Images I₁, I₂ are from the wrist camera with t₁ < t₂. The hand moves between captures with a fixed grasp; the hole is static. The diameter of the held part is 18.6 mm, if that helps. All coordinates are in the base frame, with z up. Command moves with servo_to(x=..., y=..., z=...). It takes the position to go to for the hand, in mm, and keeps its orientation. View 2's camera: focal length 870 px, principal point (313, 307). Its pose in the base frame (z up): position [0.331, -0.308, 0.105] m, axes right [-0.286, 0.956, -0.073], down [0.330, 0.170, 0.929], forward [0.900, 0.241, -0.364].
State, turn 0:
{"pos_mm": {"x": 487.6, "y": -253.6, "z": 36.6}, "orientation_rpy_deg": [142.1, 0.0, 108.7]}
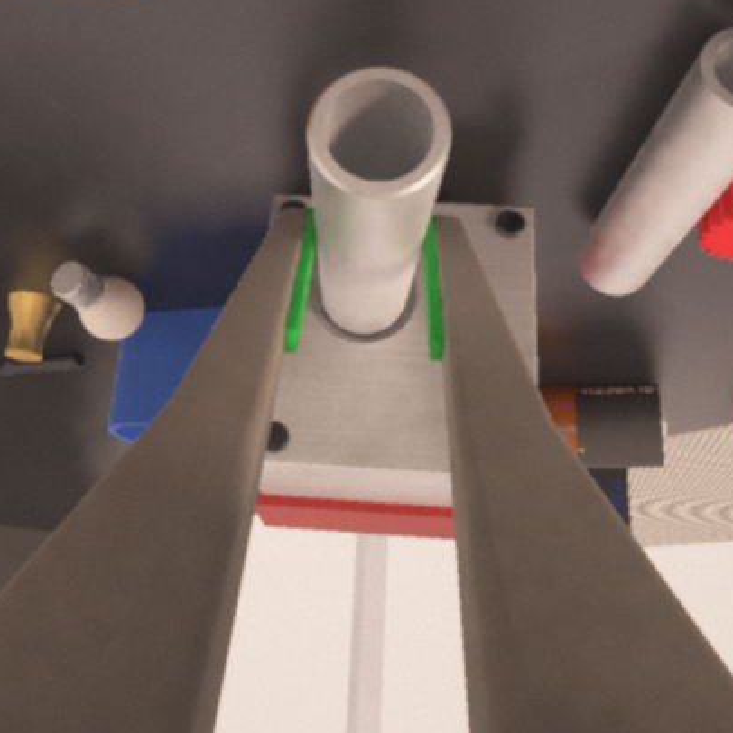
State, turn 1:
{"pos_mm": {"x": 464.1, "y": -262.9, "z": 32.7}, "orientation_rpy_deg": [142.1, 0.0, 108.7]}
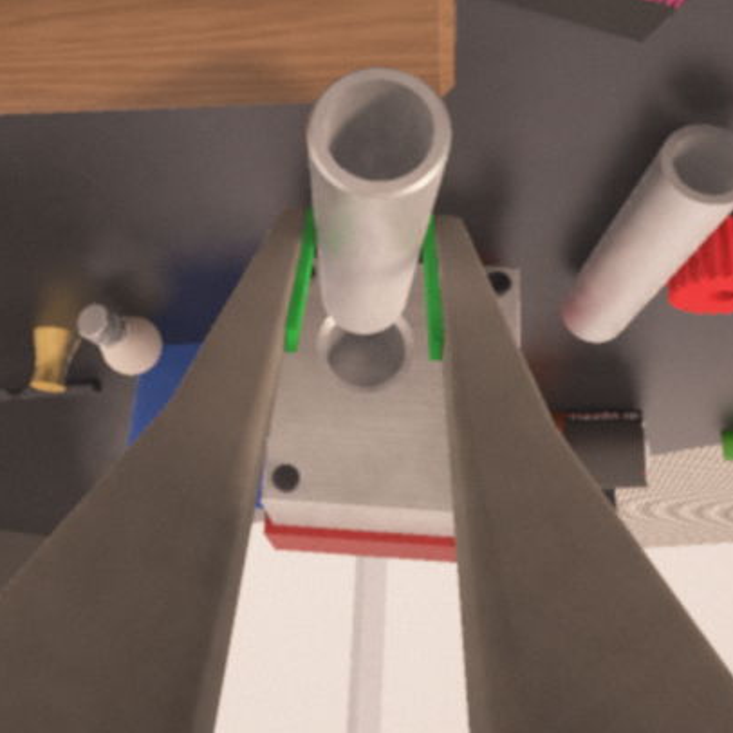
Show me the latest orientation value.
[142.1, 0.0, 108.7]
